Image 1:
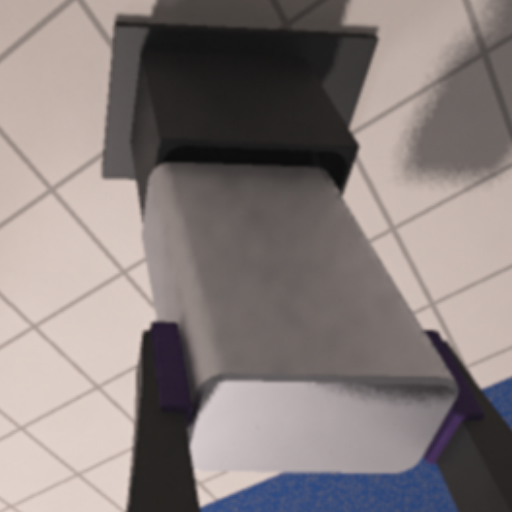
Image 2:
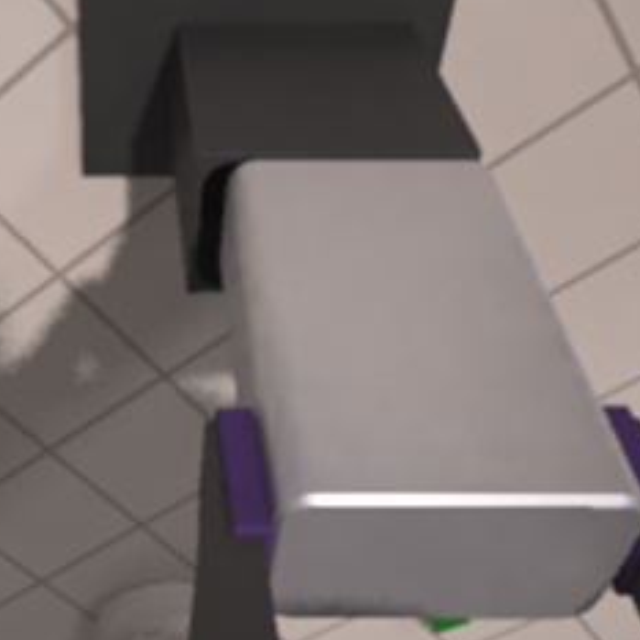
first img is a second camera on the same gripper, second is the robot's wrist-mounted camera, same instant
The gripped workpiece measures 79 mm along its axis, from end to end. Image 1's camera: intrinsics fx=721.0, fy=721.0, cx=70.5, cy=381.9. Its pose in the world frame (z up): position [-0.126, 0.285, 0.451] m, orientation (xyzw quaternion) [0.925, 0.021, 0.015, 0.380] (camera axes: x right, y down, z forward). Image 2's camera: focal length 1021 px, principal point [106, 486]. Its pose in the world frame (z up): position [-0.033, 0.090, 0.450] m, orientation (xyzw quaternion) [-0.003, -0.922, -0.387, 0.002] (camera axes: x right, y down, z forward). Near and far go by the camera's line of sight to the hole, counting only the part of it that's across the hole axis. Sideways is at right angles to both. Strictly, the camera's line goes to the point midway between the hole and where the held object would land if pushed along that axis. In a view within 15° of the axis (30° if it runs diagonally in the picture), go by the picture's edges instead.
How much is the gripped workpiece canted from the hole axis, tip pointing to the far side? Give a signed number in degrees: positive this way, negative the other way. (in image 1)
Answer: 1.3
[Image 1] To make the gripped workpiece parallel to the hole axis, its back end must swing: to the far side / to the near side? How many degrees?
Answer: 1.3° to the far side
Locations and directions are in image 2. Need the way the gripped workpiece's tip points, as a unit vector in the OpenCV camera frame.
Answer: [0.01, -0.74, 0.68]
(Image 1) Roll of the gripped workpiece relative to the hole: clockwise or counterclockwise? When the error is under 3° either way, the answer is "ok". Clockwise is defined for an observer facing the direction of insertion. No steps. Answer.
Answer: ok
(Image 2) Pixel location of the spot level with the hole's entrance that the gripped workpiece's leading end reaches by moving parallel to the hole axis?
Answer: [349, 214]
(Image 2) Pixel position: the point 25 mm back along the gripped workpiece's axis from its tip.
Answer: [374, 307]
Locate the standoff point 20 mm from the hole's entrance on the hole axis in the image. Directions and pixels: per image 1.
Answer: [263, 239]
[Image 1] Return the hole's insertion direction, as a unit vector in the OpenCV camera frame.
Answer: [-0.01, -0.70, 0.71]
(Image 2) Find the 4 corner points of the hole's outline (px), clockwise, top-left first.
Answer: [203, 162], [472, 160], [438, 286], [194, 288]
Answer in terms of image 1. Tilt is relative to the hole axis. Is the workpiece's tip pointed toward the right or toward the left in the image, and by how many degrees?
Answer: Toward the left, 1.5°
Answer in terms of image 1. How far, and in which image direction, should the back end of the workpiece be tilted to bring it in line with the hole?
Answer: 1.5° to the left
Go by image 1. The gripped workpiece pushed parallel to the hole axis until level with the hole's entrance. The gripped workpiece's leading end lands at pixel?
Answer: [231, 204]
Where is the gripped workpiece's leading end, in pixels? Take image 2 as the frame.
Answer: [351, 221]
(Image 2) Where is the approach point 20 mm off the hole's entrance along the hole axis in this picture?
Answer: [345, 290]
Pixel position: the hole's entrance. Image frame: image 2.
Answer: [326, 227]
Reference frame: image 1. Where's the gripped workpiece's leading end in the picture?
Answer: [232, 208]
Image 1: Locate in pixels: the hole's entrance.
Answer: [247, 195]
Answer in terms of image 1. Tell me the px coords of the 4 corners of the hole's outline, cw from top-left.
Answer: [164, 144], [352, 152], [322, 241], [150, 235]
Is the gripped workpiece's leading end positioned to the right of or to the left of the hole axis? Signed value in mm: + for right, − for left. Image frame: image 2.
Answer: 4.4
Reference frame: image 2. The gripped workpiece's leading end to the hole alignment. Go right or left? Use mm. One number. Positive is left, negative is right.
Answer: 4.4
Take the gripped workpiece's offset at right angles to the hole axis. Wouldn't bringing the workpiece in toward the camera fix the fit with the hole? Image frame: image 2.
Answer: No
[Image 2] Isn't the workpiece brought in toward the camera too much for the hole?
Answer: Yes
